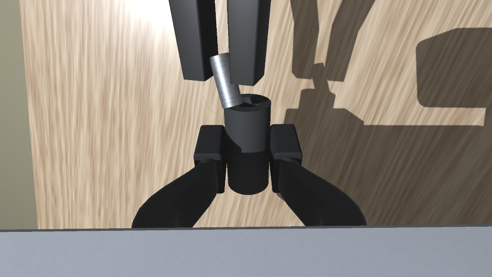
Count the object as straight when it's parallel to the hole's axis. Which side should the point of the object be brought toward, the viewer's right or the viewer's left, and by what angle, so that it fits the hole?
The viewer's left, 12.9°

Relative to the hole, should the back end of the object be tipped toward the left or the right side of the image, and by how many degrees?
Toward the right side, 12.9 degrees

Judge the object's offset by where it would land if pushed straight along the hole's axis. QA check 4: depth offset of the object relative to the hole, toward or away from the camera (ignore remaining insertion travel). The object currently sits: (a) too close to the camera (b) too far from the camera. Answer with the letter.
a

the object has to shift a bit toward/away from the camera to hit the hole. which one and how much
away, 11 mm

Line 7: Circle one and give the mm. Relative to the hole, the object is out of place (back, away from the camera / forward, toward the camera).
Forward, toward the camera, 11 mm

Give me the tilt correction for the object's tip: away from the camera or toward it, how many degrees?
Away from the camera, 17.8°

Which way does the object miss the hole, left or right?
left
